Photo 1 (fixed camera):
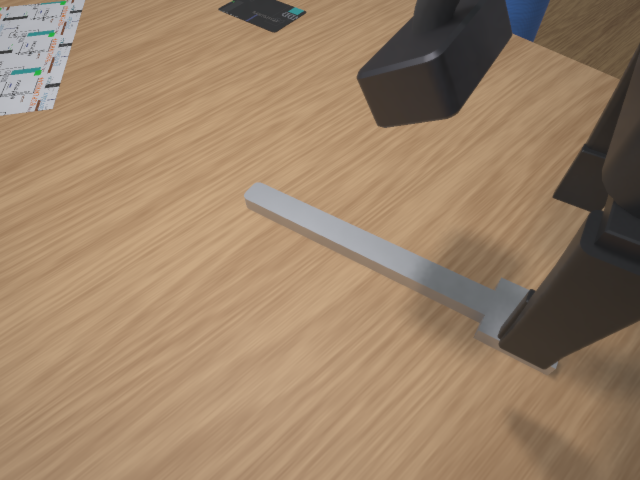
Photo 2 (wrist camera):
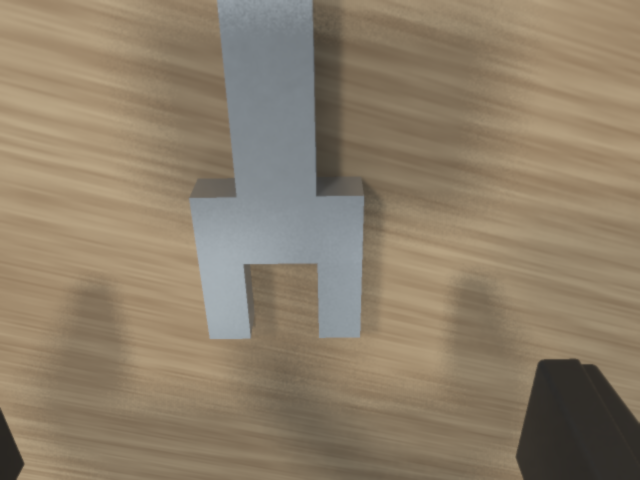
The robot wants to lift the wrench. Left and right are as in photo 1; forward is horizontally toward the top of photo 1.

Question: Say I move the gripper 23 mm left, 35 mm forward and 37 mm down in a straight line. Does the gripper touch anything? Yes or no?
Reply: No
